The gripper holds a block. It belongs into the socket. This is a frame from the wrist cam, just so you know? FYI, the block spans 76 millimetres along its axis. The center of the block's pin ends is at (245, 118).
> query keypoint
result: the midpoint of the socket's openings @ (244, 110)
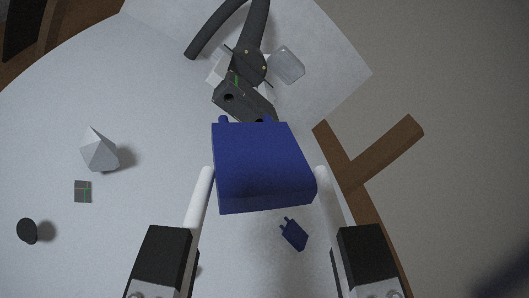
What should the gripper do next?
Swing the block's tail end 7 deg to the left and 6 deg nearer to the camera, pivoting on its tip. Roll it 37 deg clockwise, as seen from its tail end. Then guide it straight in.

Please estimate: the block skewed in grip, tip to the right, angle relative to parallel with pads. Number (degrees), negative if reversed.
-13

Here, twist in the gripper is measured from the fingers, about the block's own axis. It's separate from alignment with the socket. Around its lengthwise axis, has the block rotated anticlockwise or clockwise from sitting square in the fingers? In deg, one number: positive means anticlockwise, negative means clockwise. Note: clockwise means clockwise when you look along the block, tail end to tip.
-10

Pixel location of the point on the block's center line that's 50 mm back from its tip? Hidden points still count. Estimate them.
(259, 166)

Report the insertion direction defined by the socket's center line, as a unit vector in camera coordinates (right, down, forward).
[-0.11, -0.61, 0.78]

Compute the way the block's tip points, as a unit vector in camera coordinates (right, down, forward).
[-0.23, -0.68, 0.70]

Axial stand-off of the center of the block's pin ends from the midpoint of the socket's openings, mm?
12 mm

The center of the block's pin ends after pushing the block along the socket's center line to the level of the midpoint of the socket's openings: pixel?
(244, 110)

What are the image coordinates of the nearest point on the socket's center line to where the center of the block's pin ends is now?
(245, 118)

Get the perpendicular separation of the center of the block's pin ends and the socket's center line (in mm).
0 mm
